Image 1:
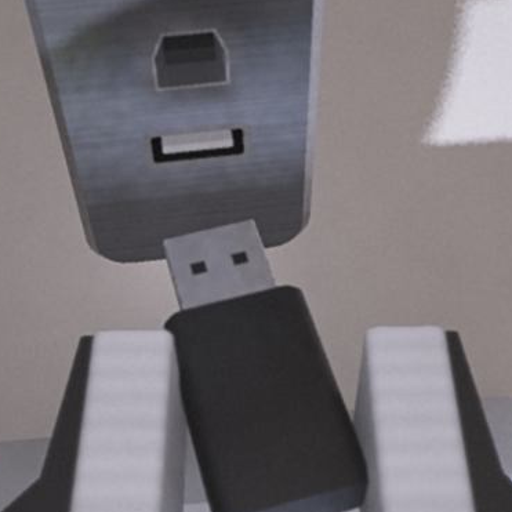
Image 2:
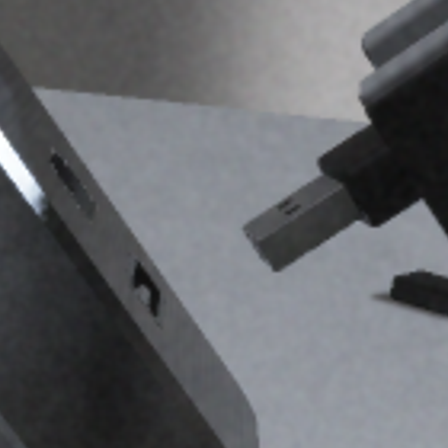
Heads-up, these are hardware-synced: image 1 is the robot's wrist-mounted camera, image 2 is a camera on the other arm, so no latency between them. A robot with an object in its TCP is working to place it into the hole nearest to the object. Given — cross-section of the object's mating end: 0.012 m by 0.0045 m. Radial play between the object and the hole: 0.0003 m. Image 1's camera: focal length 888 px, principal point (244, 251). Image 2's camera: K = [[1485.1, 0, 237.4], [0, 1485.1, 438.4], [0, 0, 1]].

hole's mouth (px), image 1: (197, 145)
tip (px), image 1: (209, 238)
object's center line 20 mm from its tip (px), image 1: (250, 369)
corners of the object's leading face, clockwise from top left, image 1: (162, 238), (253, 217), (253, 238), (165, 259)
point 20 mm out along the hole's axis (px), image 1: (213, 261)
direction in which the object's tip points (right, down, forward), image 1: [-0.27, -0.78, 0.57]
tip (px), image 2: (257, 249)
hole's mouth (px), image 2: (146, 288)
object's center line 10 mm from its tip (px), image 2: (329, 203)
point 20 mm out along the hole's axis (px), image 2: (287, 195)
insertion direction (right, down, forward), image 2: [-0.83, 0.52, 0.18]
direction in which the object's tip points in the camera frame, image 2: [-0.84, 0.54, 0.03]
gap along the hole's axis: 14 mm
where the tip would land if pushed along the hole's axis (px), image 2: (162, 312)
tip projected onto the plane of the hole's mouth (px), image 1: (199, 163)
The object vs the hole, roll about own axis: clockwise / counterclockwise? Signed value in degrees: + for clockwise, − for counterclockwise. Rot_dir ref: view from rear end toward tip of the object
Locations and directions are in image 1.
-1
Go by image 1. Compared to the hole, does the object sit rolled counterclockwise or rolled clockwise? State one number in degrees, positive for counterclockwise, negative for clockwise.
1
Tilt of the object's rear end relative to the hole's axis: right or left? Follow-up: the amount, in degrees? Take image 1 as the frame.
8 deg right
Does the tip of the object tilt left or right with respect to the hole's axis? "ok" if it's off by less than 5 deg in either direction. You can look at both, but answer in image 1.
left
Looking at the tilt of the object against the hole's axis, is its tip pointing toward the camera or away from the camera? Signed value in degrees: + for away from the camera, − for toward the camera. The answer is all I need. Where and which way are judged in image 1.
-2
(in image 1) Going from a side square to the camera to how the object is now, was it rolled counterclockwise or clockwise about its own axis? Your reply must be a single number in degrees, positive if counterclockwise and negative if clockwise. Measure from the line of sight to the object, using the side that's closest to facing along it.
-7
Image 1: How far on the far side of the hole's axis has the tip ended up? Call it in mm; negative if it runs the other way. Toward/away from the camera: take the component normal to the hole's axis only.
3
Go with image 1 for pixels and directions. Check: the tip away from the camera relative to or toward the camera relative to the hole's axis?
away
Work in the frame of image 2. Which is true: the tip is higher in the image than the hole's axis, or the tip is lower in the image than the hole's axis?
lower
